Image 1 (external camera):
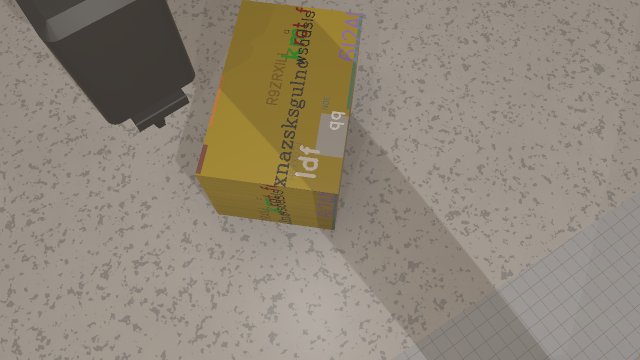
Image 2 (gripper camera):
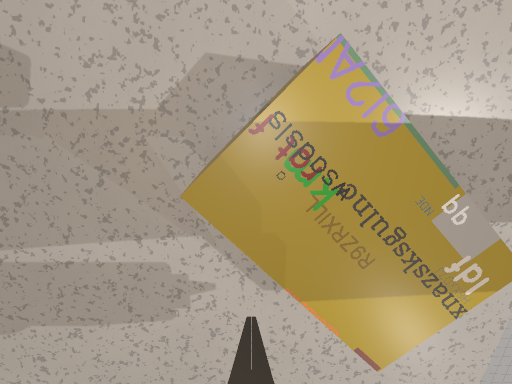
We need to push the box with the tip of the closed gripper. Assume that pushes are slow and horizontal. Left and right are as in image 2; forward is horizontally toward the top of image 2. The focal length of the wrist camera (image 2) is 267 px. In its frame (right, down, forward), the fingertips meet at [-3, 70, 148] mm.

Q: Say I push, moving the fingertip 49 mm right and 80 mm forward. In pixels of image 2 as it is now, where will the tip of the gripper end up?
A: [354, 179]

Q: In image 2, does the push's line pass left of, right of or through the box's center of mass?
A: Through it

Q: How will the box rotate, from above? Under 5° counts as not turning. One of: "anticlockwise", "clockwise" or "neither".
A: neither
